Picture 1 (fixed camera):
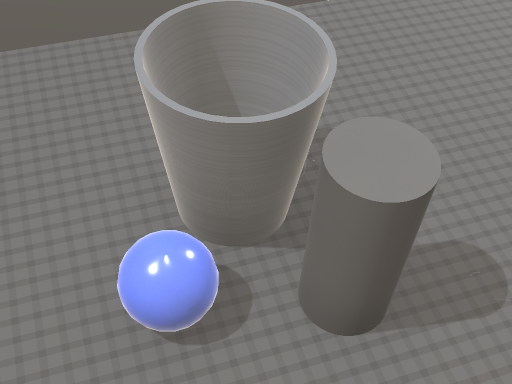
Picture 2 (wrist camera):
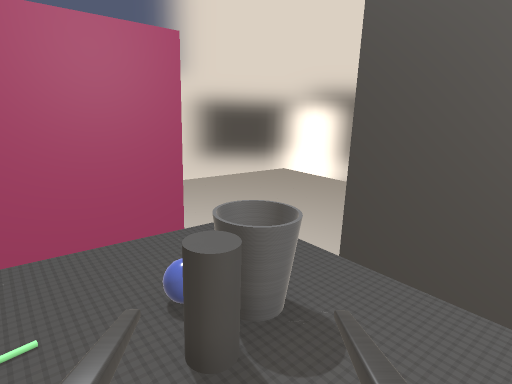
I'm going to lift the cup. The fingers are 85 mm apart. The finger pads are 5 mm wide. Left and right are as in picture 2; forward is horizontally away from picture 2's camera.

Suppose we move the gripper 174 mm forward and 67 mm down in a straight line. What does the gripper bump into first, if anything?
The plastic cylinder
